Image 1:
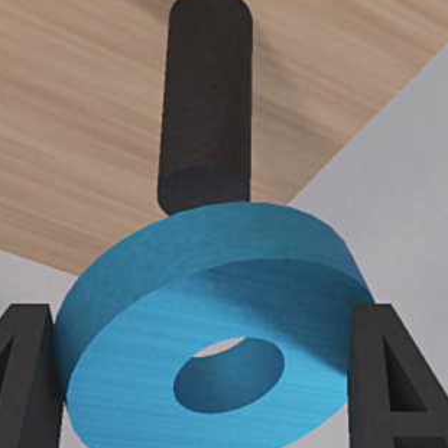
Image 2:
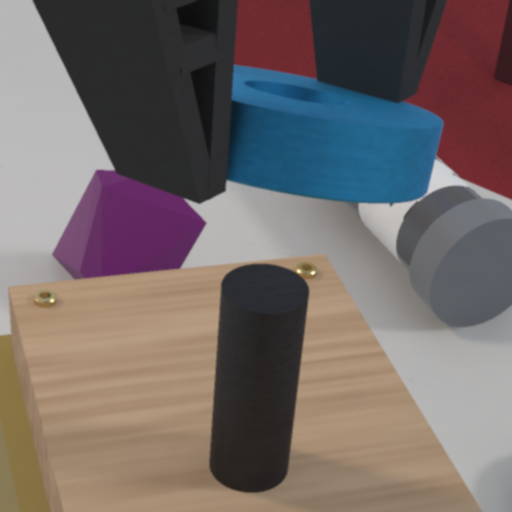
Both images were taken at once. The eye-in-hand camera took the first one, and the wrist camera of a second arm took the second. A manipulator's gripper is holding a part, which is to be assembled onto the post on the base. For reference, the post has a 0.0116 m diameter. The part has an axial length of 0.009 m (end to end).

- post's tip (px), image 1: x=203, y=198
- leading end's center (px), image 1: x=208, y=319
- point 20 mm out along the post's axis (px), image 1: x=198, y=334
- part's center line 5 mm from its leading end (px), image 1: x=220, y=352
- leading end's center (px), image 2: x=282, y=163
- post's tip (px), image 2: x=265, y=287
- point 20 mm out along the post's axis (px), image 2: x=278, y=150
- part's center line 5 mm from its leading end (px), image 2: x=290, y=122
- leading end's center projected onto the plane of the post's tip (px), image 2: x=271, y=284
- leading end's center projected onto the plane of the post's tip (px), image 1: x=212, y=198

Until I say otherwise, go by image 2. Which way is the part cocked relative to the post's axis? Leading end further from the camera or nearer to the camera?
nearer

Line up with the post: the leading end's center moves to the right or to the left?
left

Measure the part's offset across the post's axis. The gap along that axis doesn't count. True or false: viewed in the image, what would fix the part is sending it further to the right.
False

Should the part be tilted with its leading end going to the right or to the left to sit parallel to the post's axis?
right

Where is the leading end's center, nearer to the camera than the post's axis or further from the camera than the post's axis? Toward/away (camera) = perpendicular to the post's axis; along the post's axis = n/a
further

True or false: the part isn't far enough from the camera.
False
